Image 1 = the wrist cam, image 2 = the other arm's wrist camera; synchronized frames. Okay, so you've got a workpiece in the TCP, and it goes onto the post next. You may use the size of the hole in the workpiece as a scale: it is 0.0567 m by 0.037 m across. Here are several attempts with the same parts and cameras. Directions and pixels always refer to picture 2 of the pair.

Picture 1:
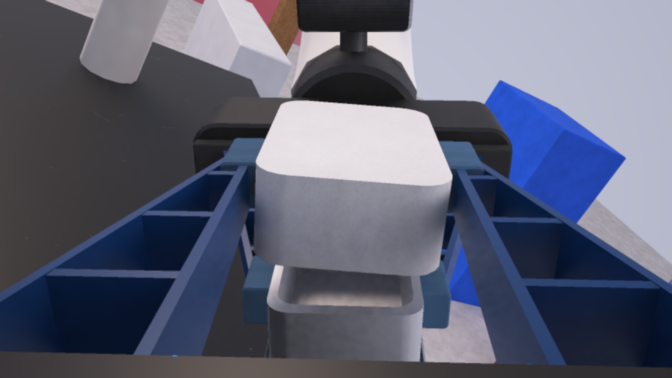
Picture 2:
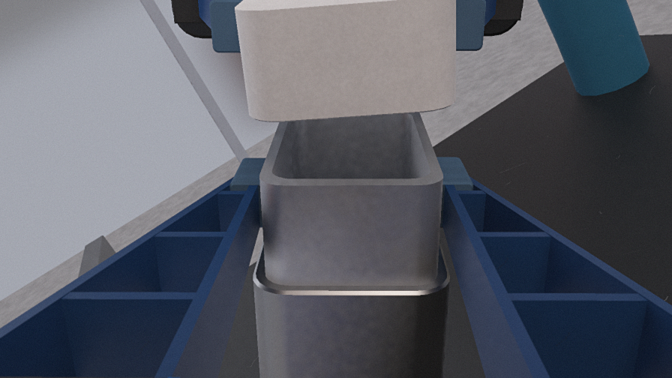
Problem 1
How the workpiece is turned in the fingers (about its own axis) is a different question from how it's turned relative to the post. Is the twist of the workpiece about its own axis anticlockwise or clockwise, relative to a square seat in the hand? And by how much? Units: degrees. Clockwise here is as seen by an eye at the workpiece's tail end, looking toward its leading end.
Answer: 0°
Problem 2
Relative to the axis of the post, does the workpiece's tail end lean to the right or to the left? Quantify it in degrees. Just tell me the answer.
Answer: left, 4°
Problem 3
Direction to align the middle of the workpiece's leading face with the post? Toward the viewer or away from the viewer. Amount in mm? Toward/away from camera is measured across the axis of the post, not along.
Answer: toward, 4 mm
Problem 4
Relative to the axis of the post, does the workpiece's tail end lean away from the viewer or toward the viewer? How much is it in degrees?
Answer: toward, 1°
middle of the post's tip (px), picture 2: (350, 140)
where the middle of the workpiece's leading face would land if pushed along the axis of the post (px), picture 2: (350, 135)

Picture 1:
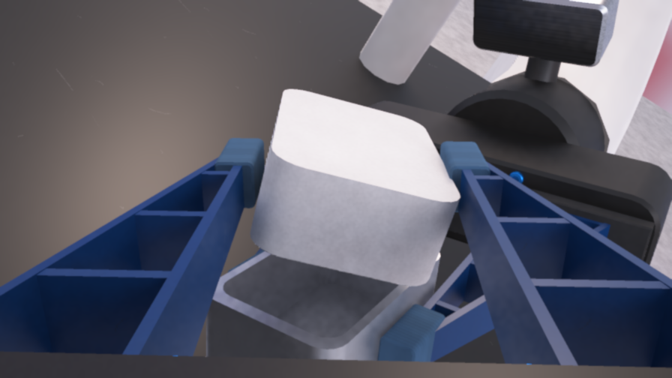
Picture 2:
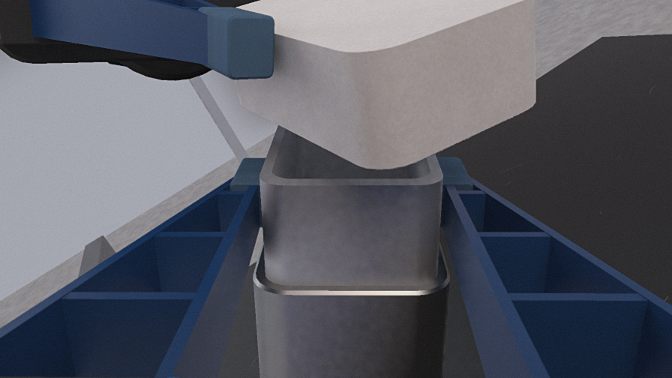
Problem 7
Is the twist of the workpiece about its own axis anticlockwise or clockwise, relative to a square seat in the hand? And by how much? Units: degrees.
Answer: anticlockwise, 3°
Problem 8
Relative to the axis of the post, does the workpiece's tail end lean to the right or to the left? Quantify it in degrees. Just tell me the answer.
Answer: left, 9°
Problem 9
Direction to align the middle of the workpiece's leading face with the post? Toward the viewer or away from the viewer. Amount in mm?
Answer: away, 8 mm
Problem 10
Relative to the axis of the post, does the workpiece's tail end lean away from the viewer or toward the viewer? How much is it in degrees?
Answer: toward, 6°
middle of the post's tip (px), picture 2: (350, 140)
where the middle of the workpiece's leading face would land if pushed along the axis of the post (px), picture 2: (372, 151)

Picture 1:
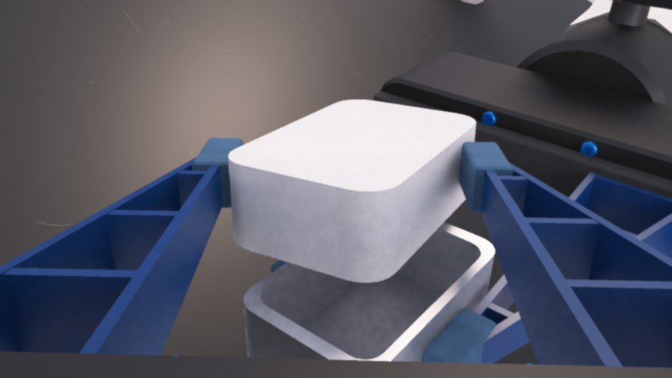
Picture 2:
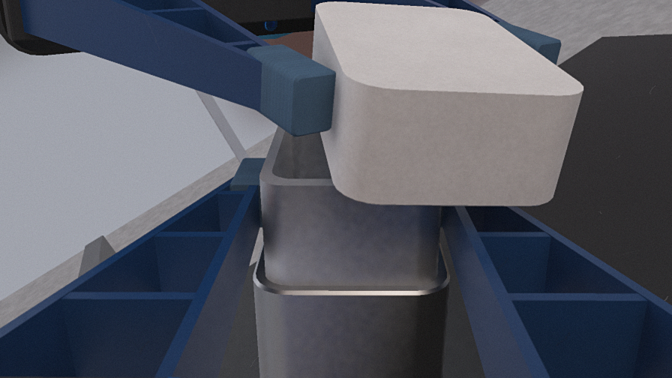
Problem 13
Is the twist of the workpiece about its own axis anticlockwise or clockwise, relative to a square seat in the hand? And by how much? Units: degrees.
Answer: clockwise, 28°
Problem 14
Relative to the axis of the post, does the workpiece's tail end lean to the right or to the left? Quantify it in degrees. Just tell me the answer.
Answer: right, 6°
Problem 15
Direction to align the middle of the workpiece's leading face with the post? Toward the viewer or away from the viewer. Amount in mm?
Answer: away, 11 mm
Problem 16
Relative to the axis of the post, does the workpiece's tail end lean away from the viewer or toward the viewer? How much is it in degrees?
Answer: toward, 6°
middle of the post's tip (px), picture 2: (350, 140)
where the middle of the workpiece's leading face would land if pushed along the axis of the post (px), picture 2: (413, 156)

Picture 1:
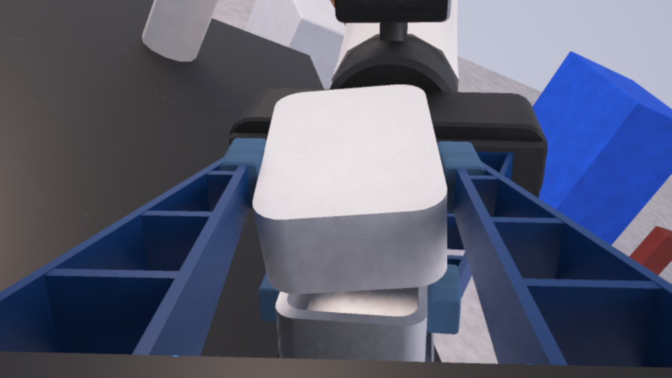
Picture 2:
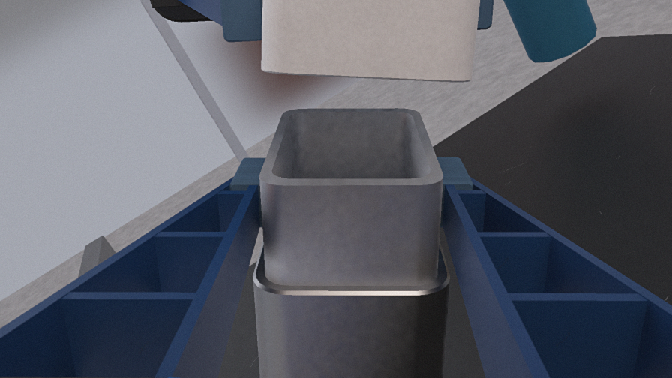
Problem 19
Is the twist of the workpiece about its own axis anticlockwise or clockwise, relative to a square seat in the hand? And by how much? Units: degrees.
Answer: anticlockwise, 1°
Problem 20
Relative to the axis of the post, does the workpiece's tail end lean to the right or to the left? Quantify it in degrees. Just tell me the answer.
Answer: right, 3°
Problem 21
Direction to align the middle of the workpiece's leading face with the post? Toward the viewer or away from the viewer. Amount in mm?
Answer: toward, 3 mm
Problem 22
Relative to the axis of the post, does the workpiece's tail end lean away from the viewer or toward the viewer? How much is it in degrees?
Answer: away, 8°
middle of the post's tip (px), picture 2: (350, 140)
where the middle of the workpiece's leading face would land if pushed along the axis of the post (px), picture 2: (353, 135)
